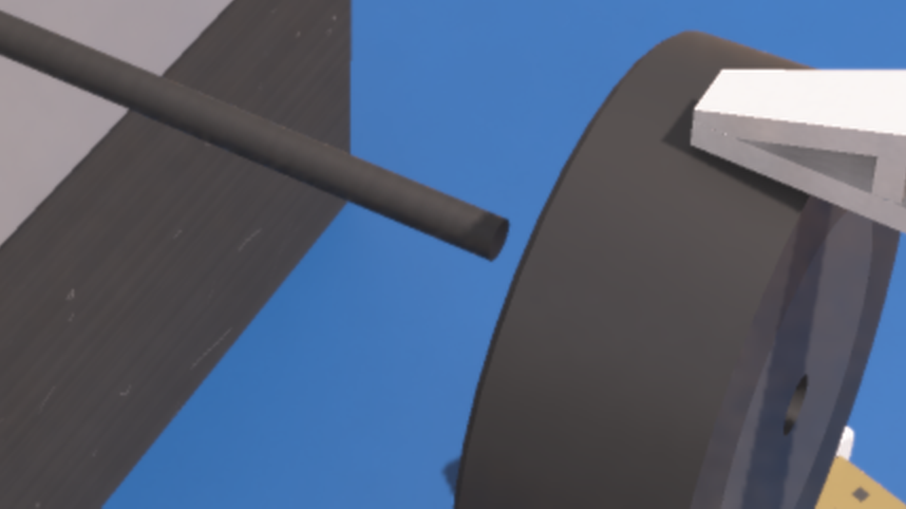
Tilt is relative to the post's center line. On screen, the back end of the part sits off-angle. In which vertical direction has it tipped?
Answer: Up
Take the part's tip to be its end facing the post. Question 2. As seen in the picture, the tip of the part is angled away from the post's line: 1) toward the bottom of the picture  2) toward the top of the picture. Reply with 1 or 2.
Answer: 1
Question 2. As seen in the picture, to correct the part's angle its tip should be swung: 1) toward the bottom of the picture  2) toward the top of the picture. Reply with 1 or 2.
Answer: 2
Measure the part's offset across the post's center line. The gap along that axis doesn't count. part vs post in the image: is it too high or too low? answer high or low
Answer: low
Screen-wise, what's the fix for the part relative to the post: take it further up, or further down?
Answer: Take it further up on the screen.
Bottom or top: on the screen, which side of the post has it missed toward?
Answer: bottom
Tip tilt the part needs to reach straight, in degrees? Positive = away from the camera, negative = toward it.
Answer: -1.9°
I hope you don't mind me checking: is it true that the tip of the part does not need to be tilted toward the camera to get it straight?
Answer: No
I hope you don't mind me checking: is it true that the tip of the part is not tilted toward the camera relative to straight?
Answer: Yes
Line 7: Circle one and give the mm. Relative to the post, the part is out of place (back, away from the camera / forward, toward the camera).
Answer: Forward, toward the camera, 3 mm
